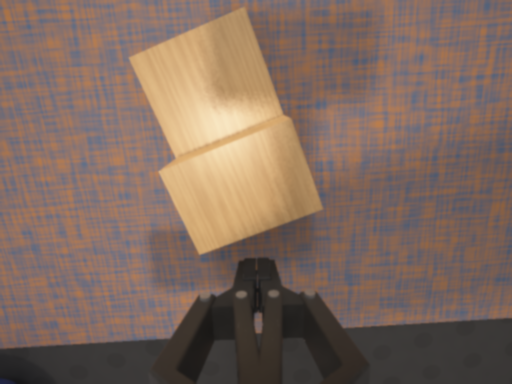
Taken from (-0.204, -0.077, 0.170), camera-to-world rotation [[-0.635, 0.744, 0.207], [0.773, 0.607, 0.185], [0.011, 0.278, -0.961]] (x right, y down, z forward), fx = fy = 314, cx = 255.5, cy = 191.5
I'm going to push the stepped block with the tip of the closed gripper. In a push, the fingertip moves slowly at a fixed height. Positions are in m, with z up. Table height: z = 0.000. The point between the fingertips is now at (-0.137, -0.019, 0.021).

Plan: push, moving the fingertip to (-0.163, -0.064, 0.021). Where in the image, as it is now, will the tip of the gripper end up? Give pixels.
(218, 187)

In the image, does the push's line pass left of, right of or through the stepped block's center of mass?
Left of it

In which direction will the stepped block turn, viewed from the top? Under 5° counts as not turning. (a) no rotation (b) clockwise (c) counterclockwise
b

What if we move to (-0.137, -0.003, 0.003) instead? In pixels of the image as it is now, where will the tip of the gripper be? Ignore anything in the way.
(276, 272)
